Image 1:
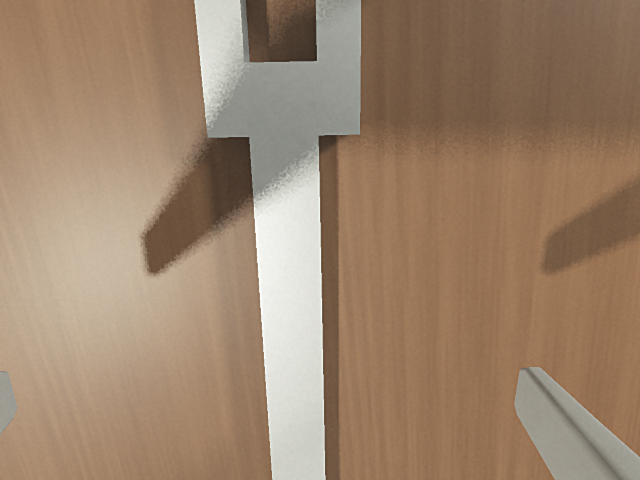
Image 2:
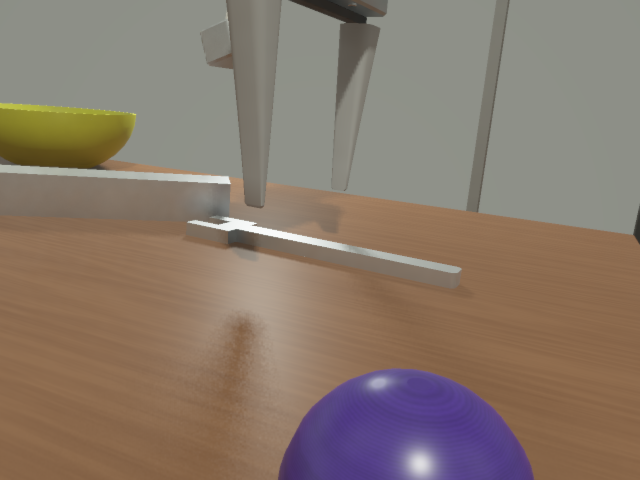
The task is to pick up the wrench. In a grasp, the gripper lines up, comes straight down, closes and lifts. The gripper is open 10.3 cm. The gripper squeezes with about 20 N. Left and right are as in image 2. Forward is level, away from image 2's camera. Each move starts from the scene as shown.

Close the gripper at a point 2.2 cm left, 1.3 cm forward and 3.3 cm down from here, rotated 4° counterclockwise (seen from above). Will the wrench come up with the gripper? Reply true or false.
true

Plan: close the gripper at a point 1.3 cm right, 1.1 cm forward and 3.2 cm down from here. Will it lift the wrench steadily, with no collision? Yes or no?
Yes

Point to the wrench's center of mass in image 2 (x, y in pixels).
(304, 246)

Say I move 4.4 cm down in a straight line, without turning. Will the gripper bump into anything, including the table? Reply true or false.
true

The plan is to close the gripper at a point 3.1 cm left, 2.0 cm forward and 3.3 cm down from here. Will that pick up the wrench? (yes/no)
yes

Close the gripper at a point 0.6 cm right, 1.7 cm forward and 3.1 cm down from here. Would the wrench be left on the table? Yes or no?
No

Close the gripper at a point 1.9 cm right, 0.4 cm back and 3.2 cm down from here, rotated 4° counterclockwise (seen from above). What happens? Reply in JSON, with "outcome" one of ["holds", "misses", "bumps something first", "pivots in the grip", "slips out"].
{"outcome": "holds"}

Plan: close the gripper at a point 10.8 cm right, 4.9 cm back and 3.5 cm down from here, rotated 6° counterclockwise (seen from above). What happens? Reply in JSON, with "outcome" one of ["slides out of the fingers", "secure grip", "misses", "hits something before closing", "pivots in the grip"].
{"outcome": "misses"}

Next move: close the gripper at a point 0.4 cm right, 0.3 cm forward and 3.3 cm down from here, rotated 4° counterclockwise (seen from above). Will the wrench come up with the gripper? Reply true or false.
true

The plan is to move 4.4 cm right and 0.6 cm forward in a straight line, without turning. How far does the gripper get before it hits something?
All the way
